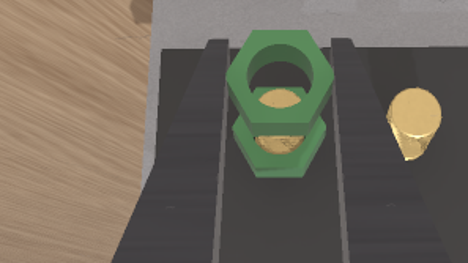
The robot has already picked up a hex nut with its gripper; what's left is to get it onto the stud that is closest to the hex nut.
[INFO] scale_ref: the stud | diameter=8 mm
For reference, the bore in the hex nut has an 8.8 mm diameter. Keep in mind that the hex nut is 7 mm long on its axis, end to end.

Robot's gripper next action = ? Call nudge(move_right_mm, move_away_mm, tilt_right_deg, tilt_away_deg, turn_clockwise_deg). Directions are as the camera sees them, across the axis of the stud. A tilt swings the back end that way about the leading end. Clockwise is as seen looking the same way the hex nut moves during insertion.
nudge(-0.2, 0.2, 0, 0, 0)
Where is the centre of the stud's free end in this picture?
[279, 113]
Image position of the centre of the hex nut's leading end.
[280, 91]
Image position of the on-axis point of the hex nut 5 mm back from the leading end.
[280, 79]
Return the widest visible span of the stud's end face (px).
51 px
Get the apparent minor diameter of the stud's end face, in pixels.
50 px
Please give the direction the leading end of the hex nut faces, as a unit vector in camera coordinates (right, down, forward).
[-0.02, 0.46, 0.89]
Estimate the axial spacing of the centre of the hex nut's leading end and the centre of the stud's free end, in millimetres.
11 mm
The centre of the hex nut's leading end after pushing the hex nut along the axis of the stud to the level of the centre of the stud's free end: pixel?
[280, 114]
